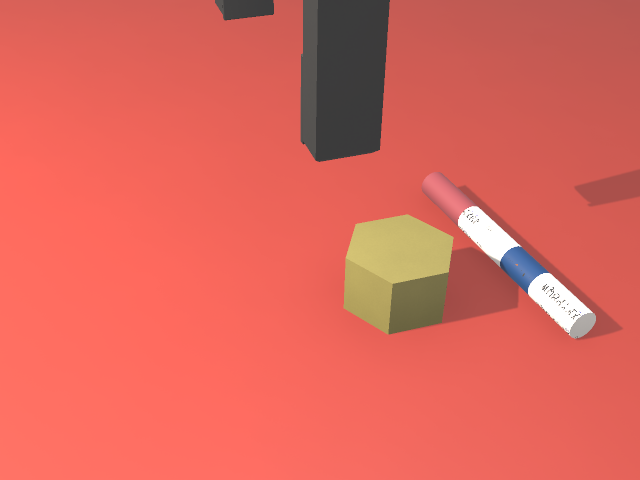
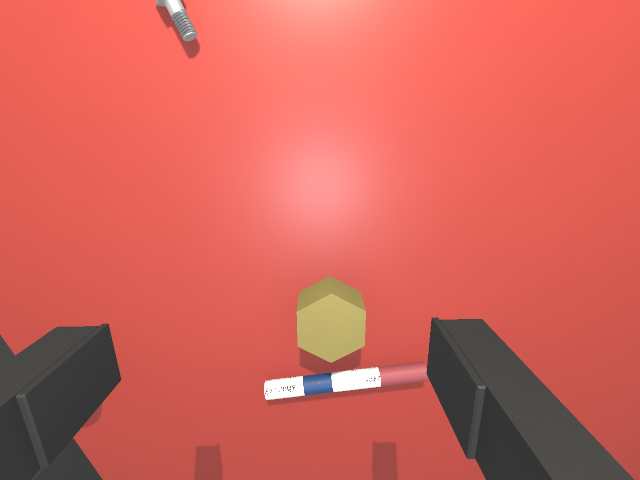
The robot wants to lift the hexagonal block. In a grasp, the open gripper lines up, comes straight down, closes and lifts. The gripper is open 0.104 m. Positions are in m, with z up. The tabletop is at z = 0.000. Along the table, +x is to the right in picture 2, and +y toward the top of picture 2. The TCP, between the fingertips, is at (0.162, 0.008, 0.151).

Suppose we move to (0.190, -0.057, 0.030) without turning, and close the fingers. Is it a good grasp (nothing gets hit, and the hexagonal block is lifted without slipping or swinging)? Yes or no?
Yes

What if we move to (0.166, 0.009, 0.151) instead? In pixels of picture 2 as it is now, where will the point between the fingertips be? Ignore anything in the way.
(283, 344)

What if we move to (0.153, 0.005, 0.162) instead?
(237, 377)
